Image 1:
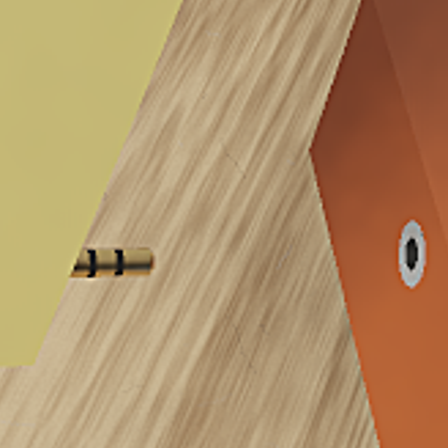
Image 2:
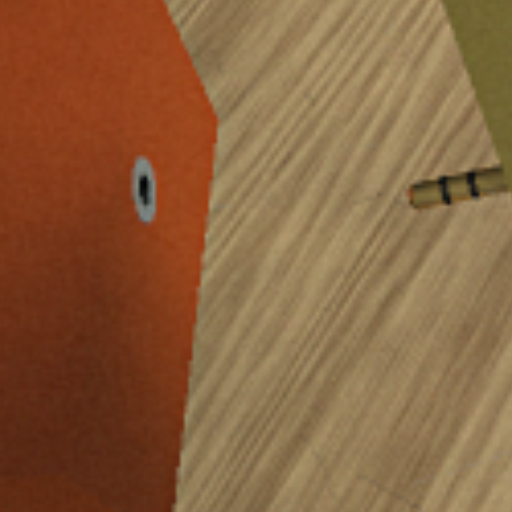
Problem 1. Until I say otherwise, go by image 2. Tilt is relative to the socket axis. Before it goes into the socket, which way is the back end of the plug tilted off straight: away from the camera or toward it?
The back end is tilted 5° toward the camera.

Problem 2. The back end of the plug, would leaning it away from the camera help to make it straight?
Yes

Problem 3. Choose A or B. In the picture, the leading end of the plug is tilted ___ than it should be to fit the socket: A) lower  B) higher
A

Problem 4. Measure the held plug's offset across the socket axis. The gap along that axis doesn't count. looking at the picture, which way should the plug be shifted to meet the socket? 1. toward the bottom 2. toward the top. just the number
2

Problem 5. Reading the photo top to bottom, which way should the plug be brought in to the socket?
Toward the top

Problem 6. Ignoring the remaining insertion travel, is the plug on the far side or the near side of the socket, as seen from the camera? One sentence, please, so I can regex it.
It is on the far side.

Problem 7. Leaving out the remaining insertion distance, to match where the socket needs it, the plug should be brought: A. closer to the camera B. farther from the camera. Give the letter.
A

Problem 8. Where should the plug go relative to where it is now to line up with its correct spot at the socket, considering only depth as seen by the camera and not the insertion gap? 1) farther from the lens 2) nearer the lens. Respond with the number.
2
